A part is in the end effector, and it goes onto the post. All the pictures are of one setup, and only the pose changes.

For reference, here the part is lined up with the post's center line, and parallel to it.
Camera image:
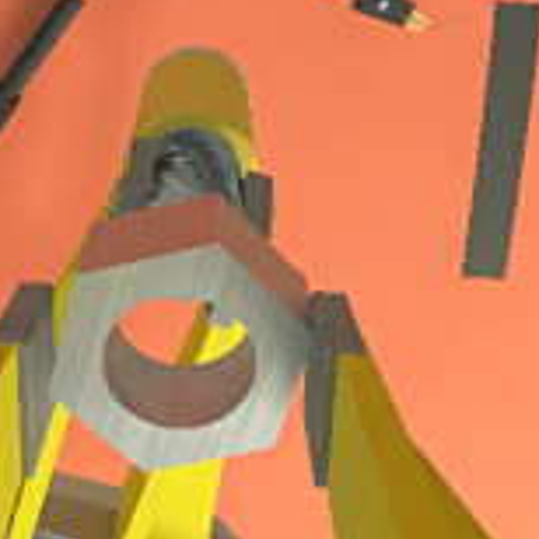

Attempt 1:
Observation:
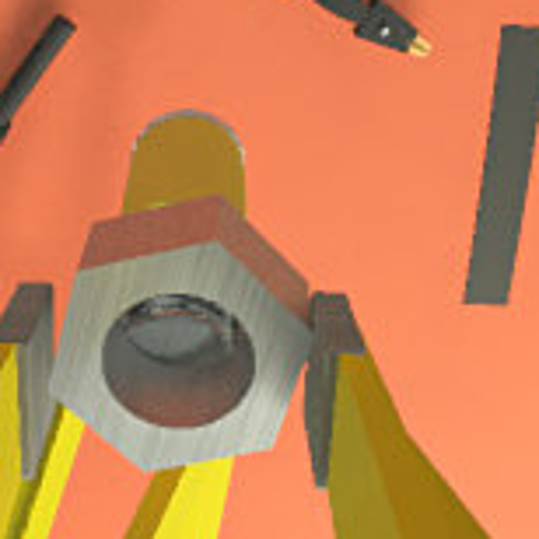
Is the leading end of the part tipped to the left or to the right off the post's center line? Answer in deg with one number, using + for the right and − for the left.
+1
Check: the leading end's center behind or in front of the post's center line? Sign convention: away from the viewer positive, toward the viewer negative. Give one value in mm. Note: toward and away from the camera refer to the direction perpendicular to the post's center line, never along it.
-14.2
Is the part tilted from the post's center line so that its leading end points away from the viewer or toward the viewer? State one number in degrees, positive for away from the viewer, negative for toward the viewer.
+3
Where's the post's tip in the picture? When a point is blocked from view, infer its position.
[173, 369]
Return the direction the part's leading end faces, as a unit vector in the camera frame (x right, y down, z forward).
[0.04, -0.48, 0.88]

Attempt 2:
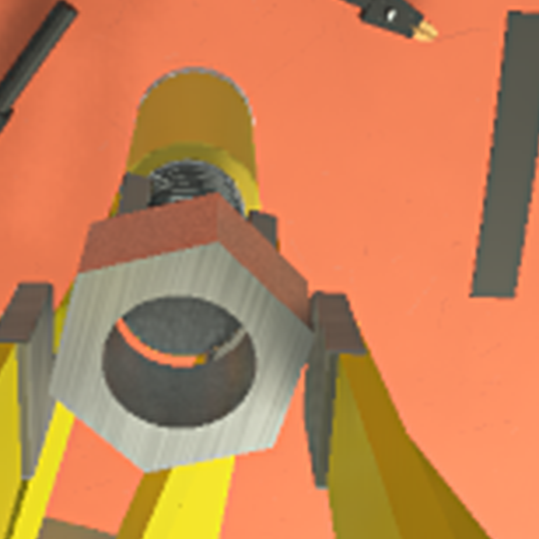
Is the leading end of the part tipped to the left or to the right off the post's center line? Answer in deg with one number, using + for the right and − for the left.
0
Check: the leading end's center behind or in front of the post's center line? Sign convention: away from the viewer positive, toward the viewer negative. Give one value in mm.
+0.3
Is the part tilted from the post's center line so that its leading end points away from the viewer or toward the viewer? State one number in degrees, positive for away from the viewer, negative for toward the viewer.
+1
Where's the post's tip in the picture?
[182, 302]
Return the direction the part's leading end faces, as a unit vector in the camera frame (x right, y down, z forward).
[0.02, -0.50, 0.87]
